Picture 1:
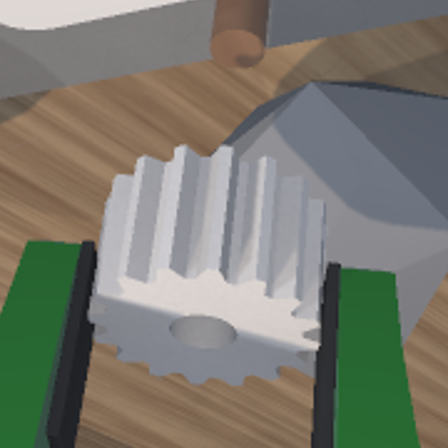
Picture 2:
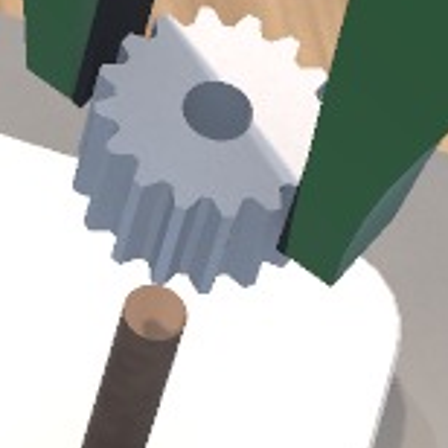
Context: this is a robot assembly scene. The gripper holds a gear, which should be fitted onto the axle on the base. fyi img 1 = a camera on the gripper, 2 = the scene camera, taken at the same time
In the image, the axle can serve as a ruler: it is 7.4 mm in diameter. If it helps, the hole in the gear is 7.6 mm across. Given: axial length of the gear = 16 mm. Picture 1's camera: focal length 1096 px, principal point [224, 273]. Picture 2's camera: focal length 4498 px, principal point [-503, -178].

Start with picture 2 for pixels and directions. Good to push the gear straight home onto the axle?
Yes. It's lined up and straight, so guide it straight on.
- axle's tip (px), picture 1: [237, 49]
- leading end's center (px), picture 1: [217, 215]
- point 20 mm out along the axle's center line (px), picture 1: [223, 168]
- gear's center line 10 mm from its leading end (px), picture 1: [208, 286]
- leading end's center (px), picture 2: [192, 189]
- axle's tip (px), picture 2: [155, 312]
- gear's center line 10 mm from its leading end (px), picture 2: [208, 140]
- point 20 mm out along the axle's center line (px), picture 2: [183, 222]
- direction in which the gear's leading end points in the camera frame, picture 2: [-0.04, 0.59, 0.81]
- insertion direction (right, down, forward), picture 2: [-0.04, 0.59, 0.81]
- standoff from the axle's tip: 27.0 mm
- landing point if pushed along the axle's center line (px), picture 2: [154, 312]
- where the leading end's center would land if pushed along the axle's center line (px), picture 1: [236, 49]
